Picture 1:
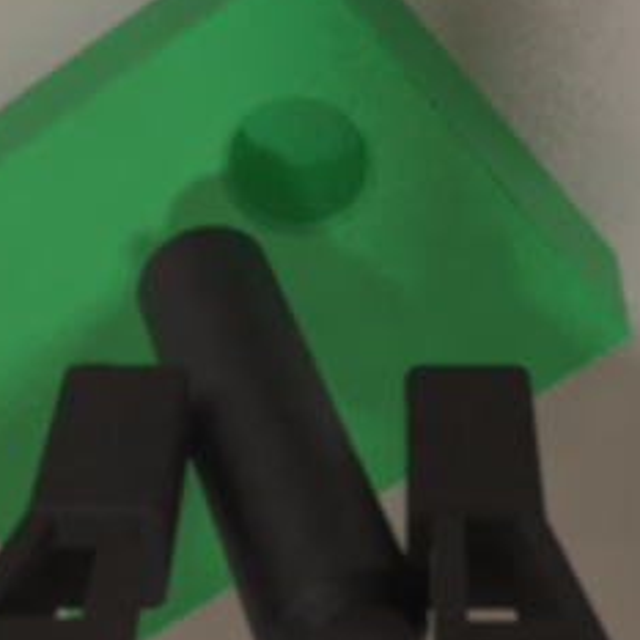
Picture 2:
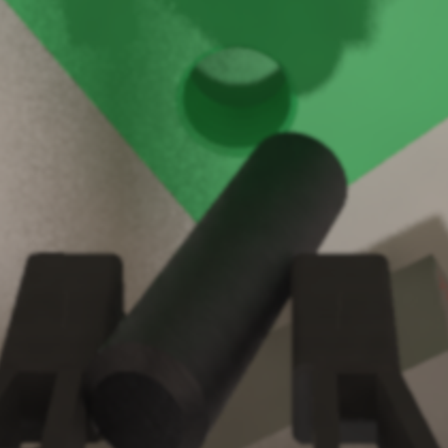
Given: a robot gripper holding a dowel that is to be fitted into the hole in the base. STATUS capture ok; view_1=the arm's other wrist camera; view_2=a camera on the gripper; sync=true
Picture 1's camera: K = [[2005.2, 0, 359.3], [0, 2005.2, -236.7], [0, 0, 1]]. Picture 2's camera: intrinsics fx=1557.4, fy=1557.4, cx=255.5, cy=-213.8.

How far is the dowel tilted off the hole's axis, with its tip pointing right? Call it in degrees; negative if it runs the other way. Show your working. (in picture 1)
Tip at (199, 274)
30 mm back along its center line: (292, 504)
If it were straight, that would be at (159, 510)
The difference has a component of 131.0 px right
At about 13.95 px/mm, that's 131.0 / 13.95 = 9.4 mm
Its tail end leans asin(9.4 / 30) = 18° that way, so its tip points left
=> -18

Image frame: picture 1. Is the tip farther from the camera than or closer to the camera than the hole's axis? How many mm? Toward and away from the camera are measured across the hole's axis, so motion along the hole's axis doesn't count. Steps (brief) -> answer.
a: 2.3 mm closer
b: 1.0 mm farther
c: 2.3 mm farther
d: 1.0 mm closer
Picture 1: tip at (199, 274), hole at (298, 167)
Picture 2: tip at (301, 174), hole at (236, 101)
Let g be the gap along the axis, d the offset away from picture 1's camera, and s the offset to the right in picture 1
s ≈ -7.5 mm
In picture 1 it looks 9.7 mm out along the axis: 0.5 g + 0.86 d + 0.03 s = 9.7
In picture 2 it looks 7.4 mm out along the axis: 0.43 g - 0.9 d - 0.07 s = 7.4
Solving: g = 18.1 mm, d = 1.0 mm
=> b

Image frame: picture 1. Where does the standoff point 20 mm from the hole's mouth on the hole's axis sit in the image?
(286, 288)

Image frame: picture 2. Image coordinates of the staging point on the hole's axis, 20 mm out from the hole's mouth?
(231, 183)

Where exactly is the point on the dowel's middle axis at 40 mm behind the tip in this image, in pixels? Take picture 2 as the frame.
(161, 380)

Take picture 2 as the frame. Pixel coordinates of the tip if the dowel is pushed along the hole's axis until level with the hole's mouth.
(299, 102)

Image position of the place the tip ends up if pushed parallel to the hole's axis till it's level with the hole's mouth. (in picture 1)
(217, 166)

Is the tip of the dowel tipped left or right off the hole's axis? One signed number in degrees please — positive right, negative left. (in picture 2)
18

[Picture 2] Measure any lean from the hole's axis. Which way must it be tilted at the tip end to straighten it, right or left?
left
